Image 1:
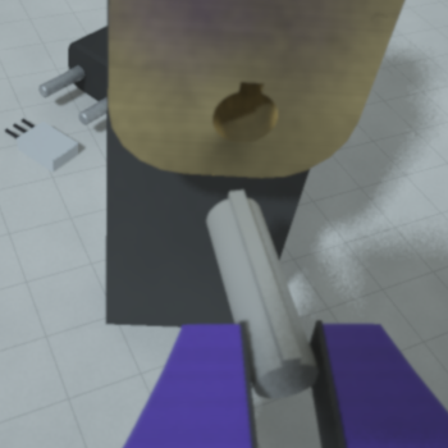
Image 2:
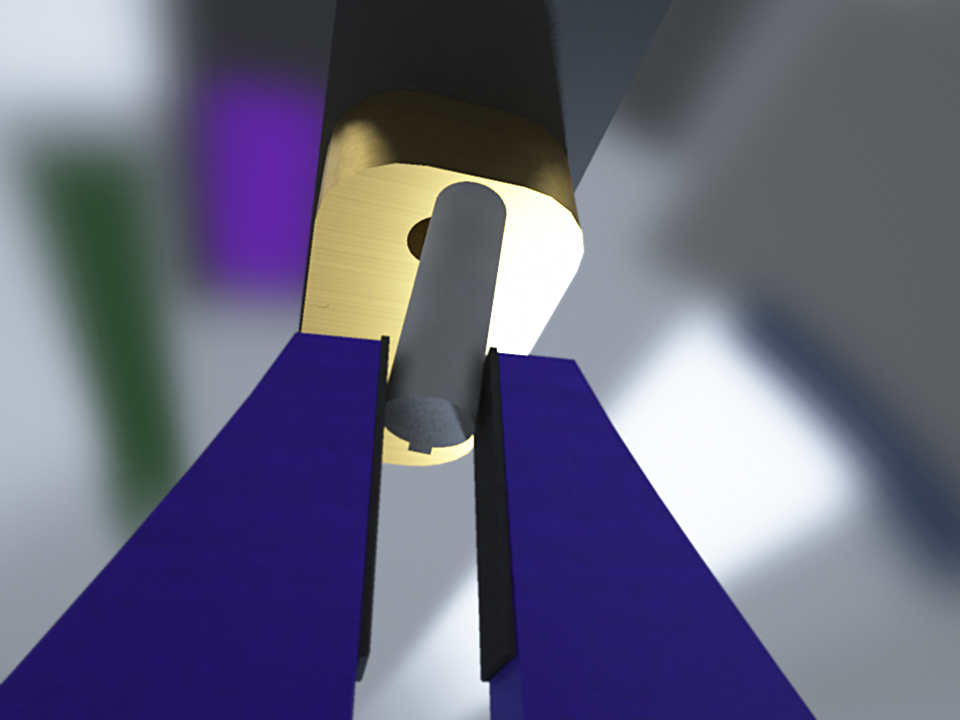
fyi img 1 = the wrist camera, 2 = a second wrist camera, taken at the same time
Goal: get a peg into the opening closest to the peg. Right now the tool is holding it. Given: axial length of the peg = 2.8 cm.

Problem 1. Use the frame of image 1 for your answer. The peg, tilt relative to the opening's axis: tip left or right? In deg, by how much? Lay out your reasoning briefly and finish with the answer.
Tip at (233, 216)
20 mm back along its center line: (268, 326)
If it were straight, that would be at (244, 329)
The difference has a component of 24.4 px right
At about 7.74 px/mm, that's 24.4 / 7.74 = 3.2 mm
Its back end leans asin(3.2 / 20) = 9° that way, so its tip points left
=> left, 9°
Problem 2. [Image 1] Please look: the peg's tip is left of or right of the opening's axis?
left
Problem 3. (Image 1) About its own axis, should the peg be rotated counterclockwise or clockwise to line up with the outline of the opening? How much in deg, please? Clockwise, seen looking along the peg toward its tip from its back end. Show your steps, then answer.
Across its tip, its midline runs from (207, 220) to (259, 213)
Matched to the opening, that would run from (207, 218) to (259, 215)
So it's rolled about 5° counterclockwise
=> clockwise, 5°
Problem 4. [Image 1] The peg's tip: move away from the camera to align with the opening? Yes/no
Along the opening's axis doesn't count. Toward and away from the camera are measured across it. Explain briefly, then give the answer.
Image 1: tip at (233, 216), opening at (245, 117)
Image 2: tip at (470, 211), opening at (441, 242)
Let g be the gap along the axis, d the offset away from image 1's camera, and s the offset to the right in image 1
s ≈ -3.3 mm
In image 1 it looks 14.3 mm out along the axis: 0.62 g + 0.78 d + 0.02 s = 14.3
In image 2 it looks -3.4 mm out along the axis: 0.69 g - 0.73 d + 0.01 s = -3.4
Solving: g = 7.9 mm, d = 12.1 mm
=> no
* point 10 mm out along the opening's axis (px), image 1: (251, 164)
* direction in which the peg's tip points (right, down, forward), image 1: [-0.16, -0.74, 0.65]
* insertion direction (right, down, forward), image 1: [0.00, -0.76, 0.65]
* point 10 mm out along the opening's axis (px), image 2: (441, 298)
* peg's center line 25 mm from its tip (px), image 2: (433, 393)
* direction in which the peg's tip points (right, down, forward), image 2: [0.12, -0.78, 0.62]
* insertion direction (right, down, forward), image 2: [-0.03, -0.80, 0.60]
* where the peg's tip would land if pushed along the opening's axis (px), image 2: (469, 167)
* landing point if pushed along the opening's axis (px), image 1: (230, 180)
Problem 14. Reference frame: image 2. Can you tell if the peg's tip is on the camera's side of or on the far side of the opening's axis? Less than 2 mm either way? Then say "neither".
camera's side
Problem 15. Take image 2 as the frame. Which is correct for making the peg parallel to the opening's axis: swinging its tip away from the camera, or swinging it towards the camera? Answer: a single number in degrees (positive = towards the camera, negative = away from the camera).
1
